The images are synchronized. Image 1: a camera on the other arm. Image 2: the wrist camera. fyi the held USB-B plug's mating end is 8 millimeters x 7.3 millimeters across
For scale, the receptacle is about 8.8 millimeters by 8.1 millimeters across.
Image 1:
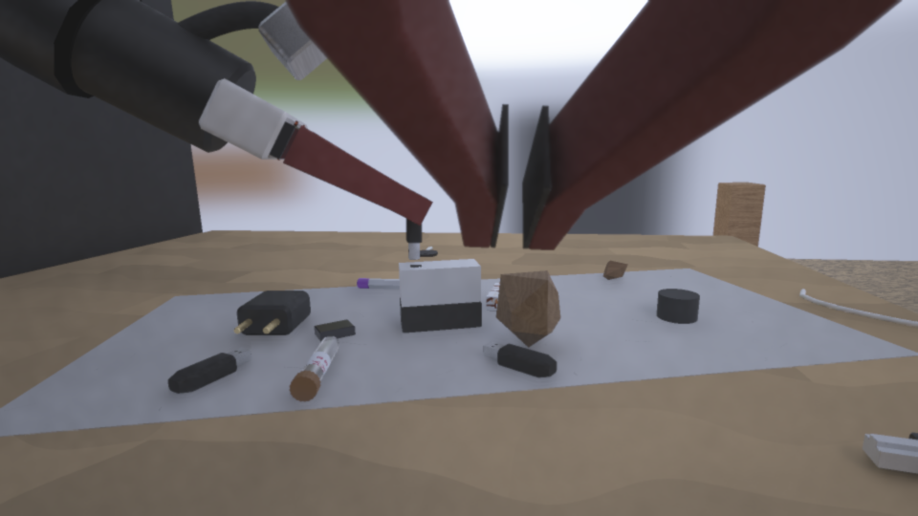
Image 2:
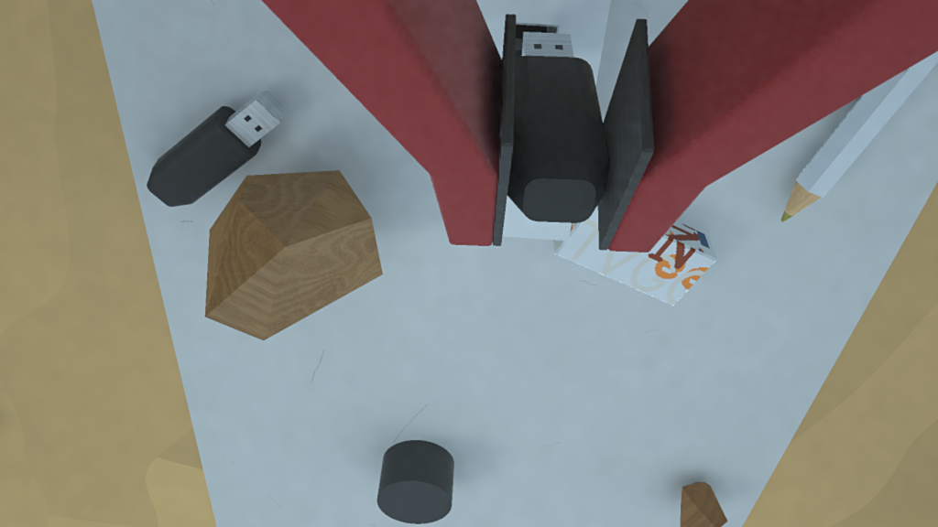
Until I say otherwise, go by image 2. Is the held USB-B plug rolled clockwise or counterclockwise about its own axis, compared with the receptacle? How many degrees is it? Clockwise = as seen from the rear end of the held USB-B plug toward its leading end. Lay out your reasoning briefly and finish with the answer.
Across its leading end, its midline runs from (522, 51) to (567, 53)
Matched to the receptacle, that would run from (522, 50) to (567, 53)
So it's rolled about 2° counterclockwise
Answer: counterclockwise, 2 degrees
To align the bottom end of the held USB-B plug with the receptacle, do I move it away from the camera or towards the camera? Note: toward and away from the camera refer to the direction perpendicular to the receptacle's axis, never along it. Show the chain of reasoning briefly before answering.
Image 2: leading end at (544, 52), receptacle at (530, 47)
Image 1: leading end at (414, 258), receptacle at (416, 266)
Let g be the gap along the axis, d the offset away from image 2's camera, and s the offset to the right in image 2
s ≈ 2.5 mm
In image 2 it looks 1.1 mm out along the axis: 0.39 g + 0.92 d - 0.02 s = 1.1
In image 1 it looks 5.3 mm out along the axis: 0.97 g + 0.06 d + 0.22 s = 5.3
Solving: g = 4.9 mm, d = -0.8 mm
Answer: away
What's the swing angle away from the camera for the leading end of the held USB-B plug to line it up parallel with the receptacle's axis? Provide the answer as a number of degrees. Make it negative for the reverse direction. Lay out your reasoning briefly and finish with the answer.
If it were straight, the held USB-B plug would be seen about 23° from end-on
It's seen about 25° from end-on
Its rear end leans 25 - 23 = 2° away from the camera, so its leading end points towards the camera
Answer: 2
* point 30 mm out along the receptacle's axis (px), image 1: (414, 223)
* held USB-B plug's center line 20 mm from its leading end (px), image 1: (414, 230)
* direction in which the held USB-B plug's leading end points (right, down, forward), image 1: [-0.02, 0.98, 0.21]
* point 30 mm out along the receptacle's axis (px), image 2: (536, 127)
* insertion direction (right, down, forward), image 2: [0.03, -0.63, 0.78]
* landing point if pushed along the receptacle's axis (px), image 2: (543, 41)
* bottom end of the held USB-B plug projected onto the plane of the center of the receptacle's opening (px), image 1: (414, 265)
